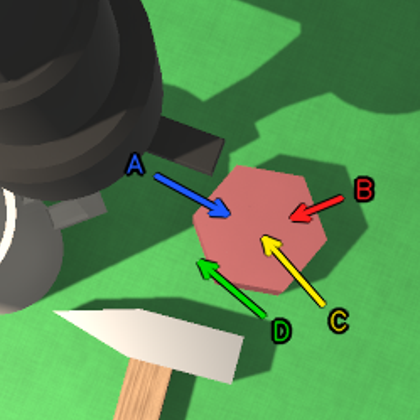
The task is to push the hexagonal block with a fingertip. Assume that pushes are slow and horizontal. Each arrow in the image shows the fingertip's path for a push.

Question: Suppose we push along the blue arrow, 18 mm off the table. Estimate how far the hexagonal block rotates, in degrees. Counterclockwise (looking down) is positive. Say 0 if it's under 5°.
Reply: 0
